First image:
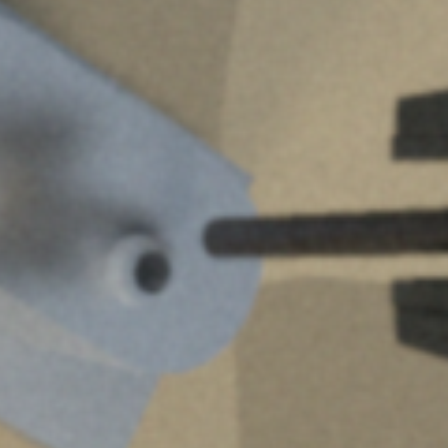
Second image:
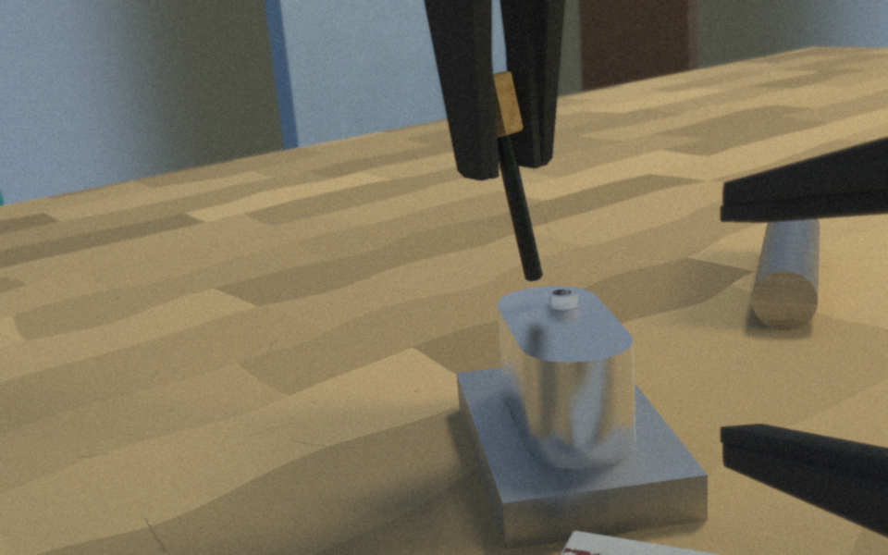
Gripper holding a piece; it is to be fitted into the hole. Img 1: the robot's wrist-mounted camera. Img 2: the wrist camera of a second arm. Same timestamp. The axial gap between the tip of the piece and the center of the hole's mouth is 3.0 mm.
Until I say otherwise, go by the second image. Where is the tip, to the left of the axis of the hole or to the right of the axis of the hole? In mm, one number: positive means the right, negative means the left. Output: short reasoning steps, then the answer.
Tip at (534, 279), hole at (561, 292)
Gap along the axis ≈ 3.0 mm
Pushed straight in, it lands at (535, 291)
Its miss has a component of 26.4 px to the left
Scale that way ≈ 4.31 px/mm
Offset = 26.4 / 4.31 = 6.1 mm
Answer: -6.1

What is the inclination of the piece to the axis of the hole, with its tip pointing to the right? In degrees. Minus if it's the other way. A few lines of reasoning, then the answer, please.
Tip at (534, 279)
30 mm back along its center line: (506, 154)
If it were straight, that would be at (527, 152)
The difference has a component of 21.1 px to the left
At about 4.44 px/mm, that's 21.1 / 4.44 = 4.8 mm
Its tail end leans asin(4.8 / 30) = 9° that way, so its tip points to the right
Answer: +9

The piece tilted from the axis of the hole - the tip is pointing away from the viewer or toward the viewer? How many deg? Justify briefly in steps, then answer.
If it were straight, the piece would be seen about 72° from end-on
It's seen about 76° from end-on
Its tail end leans 76 - 72 = 4° away from the viewer, so its tip points toward the viewer
Answer: 4 degrees toward

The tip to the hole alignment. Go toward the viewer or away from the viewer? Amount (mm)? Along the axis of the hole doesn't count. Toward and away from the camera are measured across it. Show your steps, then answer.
The second image: tip at (534, 279), hole at (561, 292)
The first image: tip at (213, 238), hole at (152, 272)
Let g be the gap along the axis, d the offset away from the second image's camera, and s the offset to the right in the second image
s ≈ -6.1 mm
In the second image it looks 3.3 mm out along the axis: 0.95 g + 0.32 d = 3.3
In the first image it looks -4.2 mm across the axis (down is positive): 0.55 d + 0.83 s = -4.2
Solving: g = 2.9 mm, d = 1.6 mm
Answer: 1.6 mm toward
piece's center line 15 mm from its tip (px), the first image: (325, 235)
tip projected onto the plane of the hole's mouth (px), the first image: (196, 237)

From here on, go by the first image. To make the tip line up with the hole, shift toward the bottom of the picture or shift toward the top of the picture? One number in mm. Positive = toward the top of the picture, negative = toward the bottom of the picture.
-4.1

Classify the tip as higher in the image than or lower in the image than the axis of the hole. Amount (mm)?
4.1 mm higher

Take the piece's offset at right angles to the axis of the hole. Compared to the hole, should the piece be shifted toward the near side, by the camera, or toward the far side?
Toward the near side, 4.9 mm.
